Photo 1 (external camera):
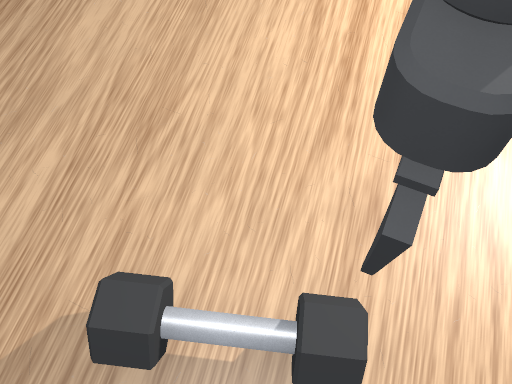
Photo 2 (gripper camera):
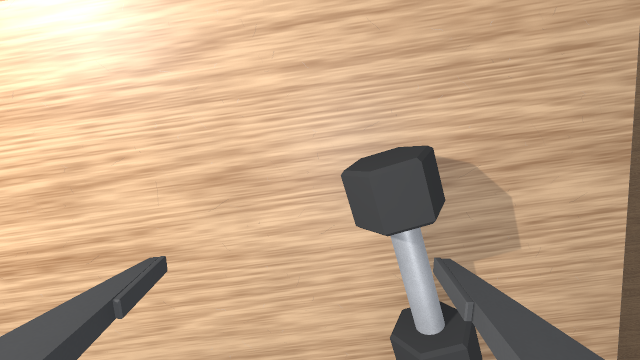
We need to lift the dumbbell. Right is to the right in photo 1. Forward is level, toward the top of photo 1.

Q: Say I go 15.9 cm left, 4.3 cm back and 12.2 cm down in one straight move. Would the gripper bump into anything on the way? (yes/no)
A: no
